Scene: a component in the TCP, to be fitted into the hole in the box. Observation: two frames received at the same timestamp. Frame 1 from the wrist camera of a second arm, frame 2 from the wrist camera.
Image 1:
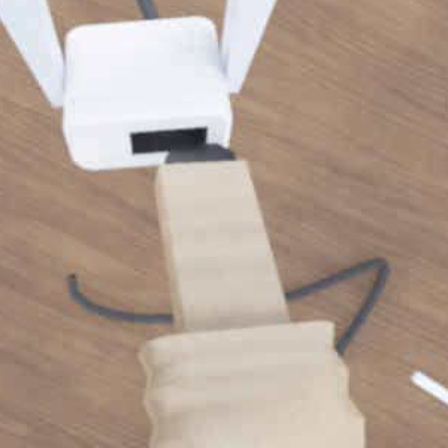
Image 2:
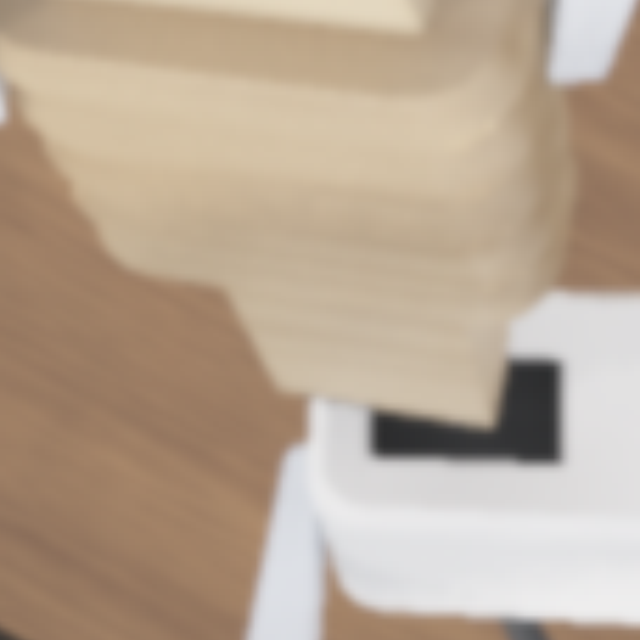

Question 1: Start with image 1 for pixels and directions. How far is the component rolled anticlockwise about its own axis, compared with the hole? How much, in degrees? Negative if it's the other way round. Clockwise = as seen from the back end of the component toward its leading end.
-9
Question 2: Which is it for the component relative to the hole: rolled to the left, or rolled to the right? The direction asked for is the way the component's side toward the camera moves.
right
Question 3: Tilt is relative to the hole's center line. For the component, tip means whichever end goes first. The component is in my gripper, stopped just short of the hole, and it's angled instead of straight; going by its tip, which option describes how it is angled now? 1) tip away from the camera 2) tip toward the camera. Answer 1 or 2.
1
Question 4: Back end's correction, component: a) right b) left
b
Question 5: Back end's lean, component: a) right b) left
a
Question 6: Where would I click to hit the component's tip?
(194, 149)
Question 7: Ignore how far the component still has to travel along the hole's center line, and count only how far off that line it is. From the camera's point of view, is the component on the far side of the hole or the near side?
The far side
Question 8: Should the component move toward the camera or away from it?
toward
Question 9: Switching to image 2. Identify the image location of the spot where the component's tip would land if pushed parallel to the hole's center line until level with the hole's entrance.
(405, 391)
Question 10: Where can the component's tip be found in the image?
(403, 383)
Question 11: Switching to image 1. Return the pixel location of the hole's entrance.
(168, 141)
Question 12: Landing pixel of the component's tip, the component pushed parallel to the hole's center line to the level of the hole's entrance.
(193, 142)
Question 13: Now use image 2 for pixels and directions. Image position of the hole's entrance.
(466, 408)
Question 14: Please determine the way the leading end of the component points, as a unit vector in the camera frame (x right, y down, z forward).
[0.20, 0.49, 0.85]
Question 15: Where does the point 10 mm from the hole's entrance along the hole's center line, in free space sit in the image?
(461, 364)
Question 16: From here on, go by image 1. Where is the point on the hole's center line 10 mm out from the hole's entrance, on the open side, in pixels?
(173, 181)
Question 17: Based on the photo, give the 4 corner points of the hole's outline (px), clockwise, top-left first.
(128, 132), (208, 126), (206, 149), (131, 155)
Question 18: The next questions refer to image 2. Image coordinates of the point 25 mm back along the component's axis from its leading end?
(362, 272)
